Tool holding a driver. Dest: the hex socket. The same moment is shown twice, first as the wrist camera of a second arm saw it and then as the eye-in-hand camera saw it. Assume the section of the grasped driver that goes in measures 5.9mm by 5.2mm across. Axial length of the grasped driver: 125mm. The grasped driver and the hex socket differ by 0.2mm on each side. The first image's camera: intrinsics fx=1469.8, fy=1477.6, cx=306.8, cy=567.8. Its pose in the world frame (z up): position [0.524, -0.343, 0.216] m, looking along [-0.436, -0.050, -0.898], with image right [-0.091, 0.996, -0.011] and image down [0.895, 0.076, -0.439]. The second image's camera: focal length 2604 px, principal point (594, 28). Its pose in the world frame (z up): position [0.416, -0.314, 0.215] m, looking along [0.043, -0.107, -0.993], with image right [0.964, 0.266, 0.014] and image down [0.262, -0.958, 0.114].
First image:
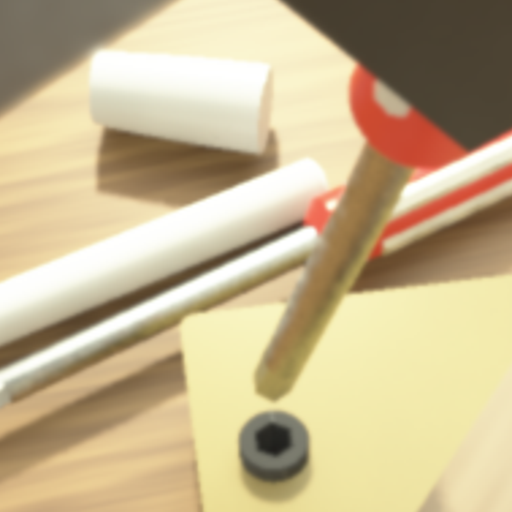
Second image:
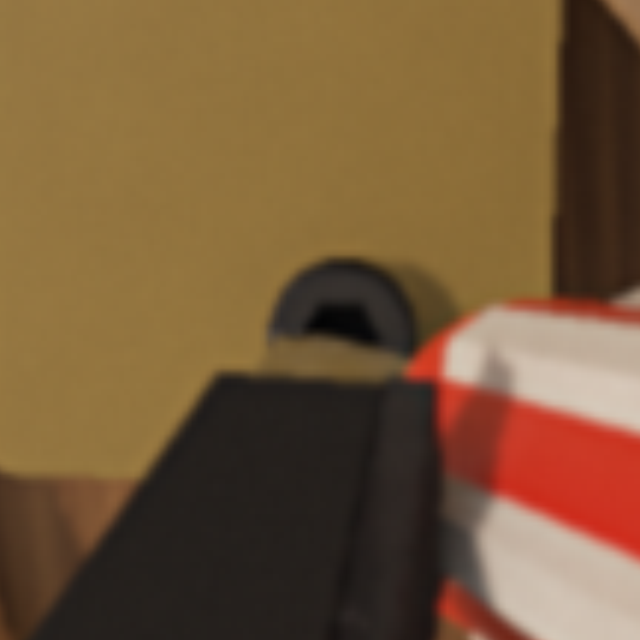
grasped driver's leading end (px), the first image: (271, 384)
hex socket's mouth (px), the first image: (273, 439)
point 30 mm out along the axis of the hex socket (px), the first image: (266, 319)
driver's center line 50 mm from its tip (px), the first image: (357, 219)
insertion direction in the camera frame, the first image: [0.01, 0.44, 0.90]
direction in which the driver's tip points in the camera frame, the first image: [-0.21, 0.24, 0.95]
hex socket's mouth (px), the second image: (340, 340)
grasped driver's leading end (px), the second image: (295, 374)
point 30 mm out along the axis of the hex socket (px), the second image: (299, 454)
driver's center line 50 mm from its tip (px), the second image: (433, 427)
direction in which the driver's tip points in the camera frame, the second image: [-0.25, 0.07, 0.97]
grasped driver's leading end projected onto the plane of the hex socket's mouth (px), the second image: (310, 335)
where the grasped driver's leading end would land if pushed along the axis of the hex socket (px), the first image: (273, 426)
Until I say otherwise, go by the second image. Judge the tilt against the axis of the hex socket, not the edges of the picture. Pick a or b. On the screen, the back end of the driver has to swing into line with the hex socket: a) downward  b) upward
a
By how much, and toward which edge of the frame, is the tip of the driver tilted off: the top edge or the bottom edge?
10.6° toward the bottom edge
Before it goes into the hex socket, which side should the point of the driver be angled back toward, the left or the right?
It should be angled back toward the right.
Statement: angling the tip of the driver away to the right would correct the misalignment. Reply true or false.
true
